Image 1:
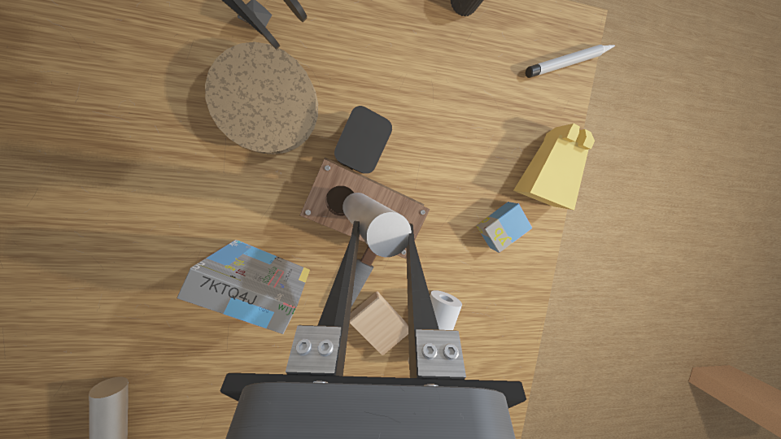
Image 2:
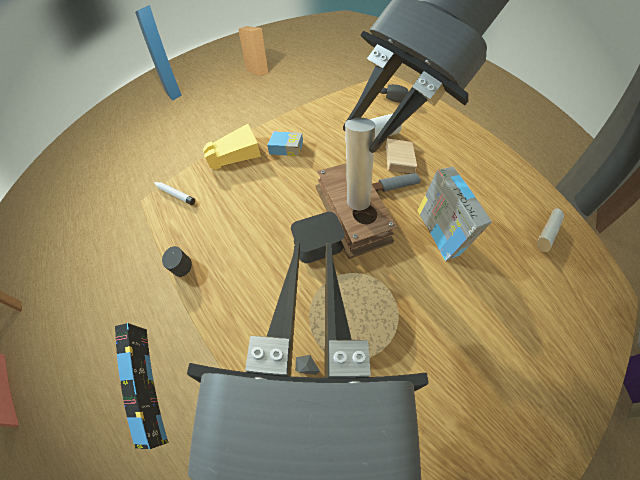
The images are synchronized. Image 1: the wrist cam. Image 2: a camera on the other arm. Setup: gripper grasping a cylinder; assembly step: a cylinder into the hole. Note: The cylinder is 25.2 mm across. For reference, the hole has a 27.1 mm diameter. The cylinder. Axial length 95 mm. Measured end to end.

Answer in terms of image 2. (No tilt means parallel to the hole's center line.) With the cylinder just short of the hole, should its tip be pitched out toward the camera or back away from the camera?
Back away from the camera

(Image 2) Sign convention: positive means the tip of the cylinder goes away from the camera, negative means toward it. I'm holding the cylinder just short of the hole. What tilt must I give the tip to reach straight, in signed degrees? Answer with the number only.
5.6

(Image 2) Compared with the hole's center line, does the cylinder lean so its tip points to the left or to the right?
Right

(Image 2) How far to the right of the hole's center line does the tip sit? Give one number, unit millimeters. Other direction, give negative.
-9.3

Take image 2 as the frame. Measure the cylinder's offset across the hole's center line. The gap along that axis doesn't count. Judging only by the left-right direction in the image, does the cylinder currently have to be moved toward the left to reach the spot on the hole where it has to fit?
No

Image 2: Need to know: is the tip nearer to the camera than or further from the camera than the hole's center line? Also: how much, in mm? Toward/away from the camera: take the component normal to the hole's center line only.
Further, 11.3 mm
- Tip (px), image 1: (357, 206)
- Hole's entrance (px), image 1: (341, 201)
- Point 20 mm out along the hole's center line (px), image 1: (340, 203)
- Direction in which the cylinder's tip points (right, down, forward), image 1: [-0.30, -0.21, 0.93]
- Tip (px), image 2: (358, 201)
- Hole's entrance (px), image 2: (364, 213)
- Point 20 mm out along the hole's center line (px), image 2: (367, 202)
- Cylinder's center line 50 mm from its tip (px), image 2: (359, 165)
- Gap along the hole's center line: 3.7 mm
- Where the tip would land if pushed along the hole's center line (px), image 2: (358, 203)
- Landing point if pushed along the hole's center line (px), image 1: (357, 206)
